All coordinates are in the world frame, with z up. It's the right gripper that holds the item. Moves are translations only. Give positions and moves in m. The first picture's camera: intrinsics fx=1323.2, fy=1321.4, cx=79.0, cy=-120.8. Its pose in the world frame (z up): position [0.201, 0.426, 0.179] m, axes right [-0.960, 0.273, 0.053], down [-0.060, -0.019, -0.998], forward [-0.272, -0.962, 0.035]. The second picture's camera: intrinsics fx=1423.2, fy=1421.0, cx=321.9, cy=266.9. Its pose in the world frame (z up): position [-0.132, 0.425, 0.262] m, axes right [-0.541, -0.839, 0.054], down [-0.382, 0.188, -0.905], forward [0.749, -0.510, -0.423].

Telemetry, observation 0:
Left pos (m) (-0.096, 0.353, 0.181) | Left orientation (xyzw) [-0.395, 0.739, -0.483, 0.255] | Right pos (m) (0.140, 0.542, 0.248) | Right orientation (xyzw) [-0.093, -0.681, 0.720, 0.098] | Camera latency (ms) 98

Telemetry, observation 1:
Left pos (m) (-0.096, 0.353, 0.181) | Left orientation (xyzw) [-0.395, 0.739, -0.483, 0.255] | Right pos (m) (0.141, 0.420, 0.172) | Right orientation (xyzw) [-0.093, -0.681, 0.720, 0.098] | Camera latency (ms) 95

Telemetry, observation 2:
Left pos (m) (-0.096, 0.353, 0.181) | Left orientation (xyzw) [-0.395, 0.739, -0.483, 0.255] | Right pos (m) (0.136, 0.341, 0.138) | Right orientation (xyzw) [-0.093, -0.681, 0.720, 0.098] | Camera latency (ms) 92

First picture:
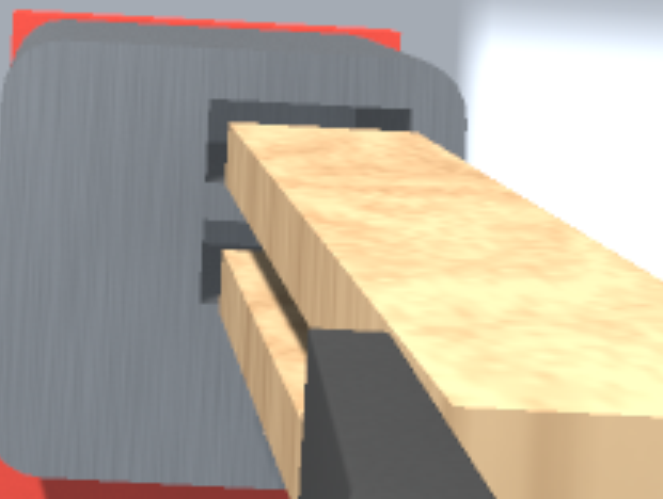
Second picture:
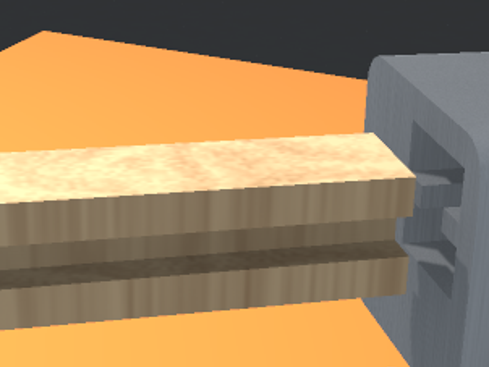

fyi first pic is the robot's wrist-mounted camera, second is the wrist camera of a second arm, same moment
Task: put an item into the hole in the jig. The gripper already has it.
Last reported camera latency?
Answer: 92 ms
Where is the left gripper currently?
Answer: (-0.096, 0.353, 0.181)
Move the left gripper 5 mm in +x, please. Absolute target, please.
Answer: (-0.091, 0.353, 0.181)
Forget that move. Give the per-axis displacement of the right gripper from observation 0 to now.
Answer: (-0.004, -0.201, -0.110)
